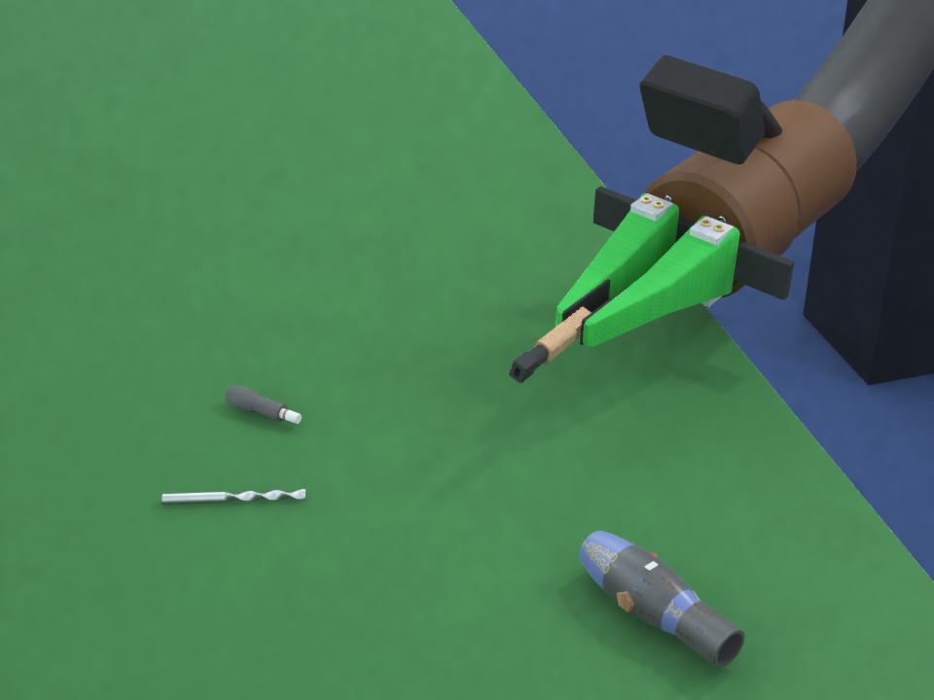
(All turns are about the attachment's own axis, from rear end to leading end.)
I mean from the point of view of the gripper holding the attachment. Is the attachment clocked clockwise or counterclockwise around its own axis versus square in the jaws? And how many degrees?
15.1° counterclockwise
